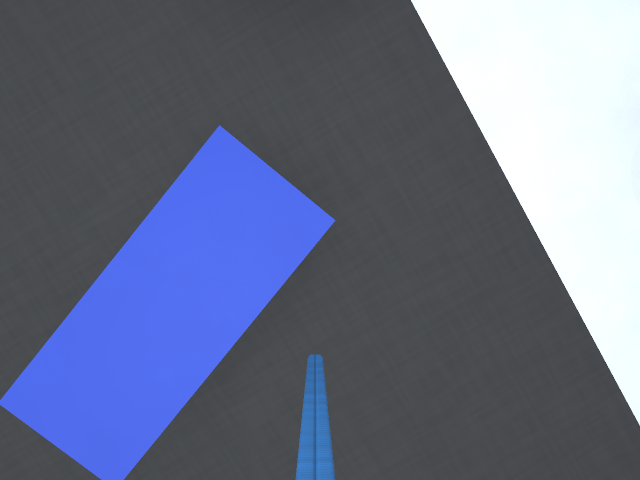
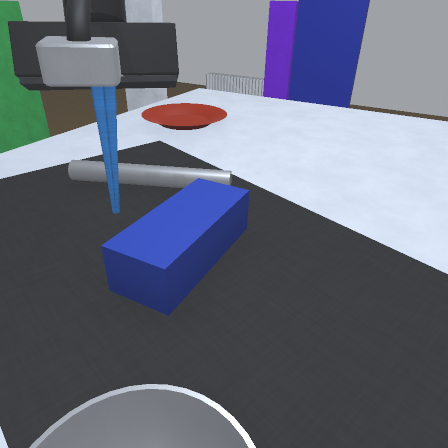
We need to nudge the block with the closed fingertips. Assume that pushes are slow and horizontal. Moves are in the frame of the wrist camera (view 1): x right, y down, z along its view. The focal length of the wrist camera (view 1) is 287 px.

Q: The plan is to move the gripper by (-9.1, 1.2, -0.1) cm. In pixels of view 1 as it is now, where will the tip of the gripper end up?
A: (111, 386)

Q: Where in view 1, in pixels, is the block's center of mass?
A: (190, 298)

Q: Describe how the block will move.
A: It slides, and turns clockwise by about 20° (seen from above).
